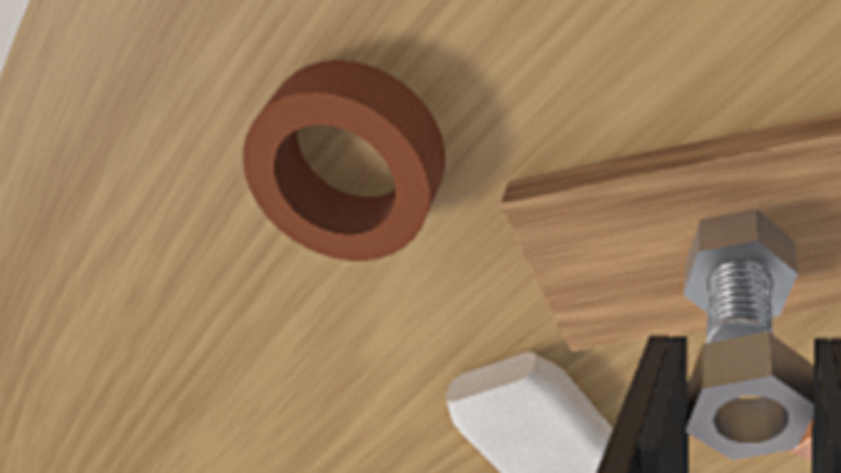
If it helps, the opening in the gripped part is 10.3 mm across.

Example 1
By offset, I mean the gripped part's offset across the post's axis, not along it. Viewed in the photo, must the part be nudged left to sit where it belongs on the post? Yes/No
Yes
